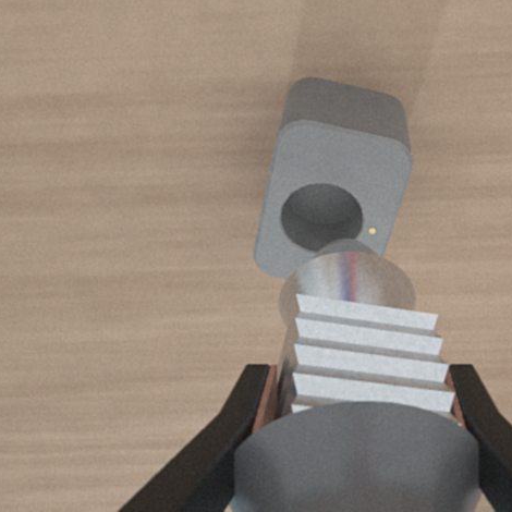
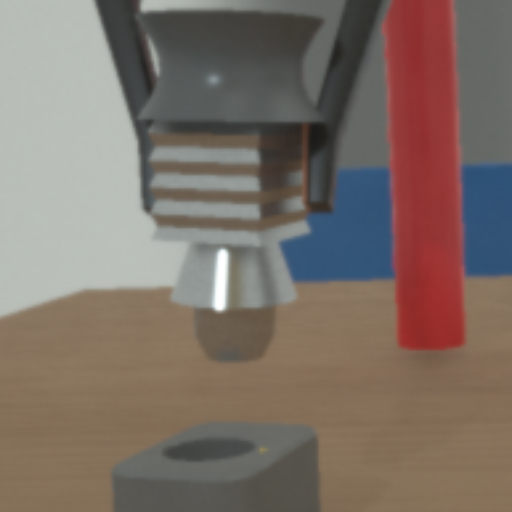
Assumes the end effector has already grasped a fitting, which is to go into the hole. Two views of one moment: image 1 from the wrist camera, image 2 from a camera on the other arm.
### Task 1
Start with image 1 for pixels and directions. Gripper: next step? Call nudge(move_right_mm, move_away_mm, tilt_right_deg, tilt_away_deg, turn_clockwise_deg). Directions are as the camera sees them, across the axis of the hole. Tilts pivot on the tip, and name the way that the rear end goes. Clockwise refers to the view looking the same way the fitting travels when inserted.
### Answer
nudge(-7.5, 3.7, -3, -3, 0)

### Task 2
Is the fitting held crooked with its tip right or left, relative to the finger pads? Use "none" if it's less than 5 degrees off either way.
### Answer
none

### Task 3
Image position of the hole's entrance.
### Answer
[321, 219]

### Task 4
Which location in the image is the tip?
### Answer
[345, 261]

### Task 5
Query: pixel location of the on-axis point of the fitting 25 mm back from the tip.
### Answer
[348, 328]

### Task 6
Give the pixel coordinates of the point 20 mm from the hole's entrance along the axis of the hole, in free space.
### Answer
[318, 258]

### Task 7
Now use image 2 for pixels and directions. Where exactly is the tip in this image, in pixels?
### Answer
[235, 355]

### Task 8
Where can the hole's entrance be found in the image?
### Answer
[209, 448]

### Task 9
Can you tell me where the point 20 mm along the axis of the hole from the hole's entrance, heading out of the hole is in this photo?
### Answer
[206, 377]

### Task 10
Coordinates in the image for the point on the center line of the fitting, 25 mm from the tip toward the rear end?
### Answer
[234, 267]

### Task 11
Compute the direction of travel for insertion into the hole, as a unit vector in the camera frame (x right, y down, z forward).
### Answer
[0.03, 0.99, 0.10]

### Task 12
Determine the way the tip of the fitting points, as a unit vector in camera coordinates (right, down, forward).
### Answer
[-0.02, 0.99, 0.16]

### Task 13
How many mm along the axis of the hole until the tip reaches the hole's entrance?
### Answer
25.5 mm

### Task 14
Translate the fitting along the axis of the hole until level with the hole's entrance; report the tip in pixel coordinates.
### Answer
[239, 444]

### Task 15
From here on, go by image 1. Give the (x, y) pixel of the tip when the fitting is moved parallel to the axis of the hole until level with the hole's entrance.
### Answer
[346, 211]

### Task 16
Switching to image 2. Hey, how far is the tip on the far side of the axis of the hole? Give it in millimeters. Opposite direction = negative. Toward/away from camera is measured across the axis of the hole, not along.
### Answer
1.2

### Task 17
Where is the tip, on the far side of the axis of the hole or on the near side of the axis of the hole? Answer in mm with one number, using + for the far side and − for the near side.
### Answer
1.2
